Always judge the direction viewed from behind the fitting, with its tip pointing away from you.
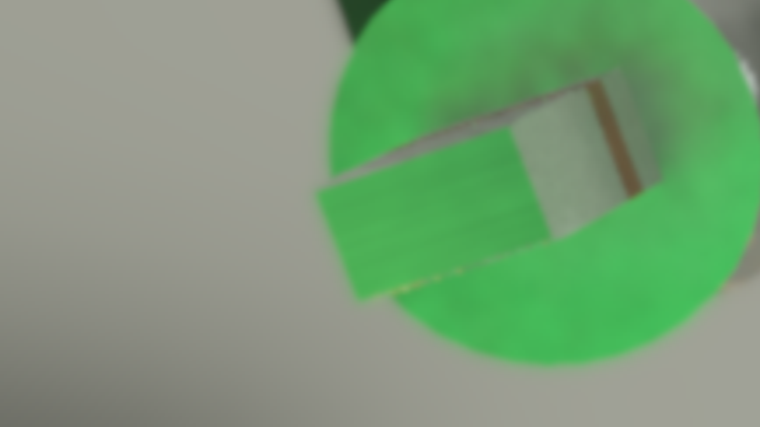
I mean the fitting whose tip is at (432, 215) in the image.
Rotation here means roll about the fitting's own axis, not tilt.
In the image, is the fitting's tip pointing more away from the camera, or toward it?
Toward

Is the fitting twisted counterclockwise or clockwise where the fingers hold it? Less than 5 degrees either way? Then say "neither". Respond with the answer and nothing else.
Clockwise

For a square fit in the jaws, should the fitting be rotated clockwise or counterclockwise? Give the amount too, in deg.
26 degrees counterclockwise
